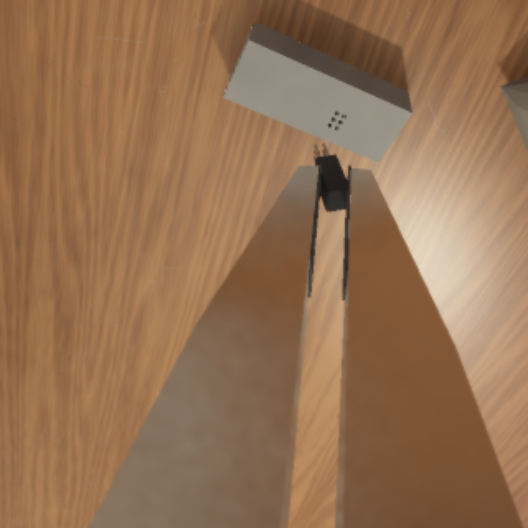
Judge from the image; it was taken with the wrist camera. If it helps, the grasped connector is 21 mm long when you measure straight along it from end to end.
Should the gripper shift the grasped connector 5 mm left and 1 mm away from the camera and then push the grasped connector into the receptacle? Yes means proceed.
No. That move goes the wrong way. Tilt the grasped connector's tail end 17 degrees left and 8 degrees toward the camera, pivoting on its leading end. Roll it 24 degrees clockwise, as seen from its tail end. Move the grasped connector 5 mm right and 1 mm away from the camera. Then guide it straight in.
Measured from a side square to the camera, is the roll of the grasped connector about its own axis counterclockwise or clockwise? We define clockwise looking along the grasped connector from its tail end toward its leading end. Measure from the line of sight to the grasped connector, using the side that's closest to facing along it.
Clockwise
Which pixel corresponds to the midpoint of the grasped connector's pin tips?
(319, 151)
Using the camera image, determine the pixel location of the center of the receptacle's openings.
(336, 121)
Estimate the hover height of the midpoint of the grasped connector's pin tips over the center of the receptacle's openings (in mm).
20 mm
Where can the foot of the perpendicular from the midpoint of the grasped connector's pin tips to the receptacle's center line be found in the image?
(336, 155)
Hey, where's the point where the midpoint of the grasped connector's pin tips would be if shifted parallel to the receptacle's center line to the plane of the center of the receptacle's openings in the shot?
(320, 116)
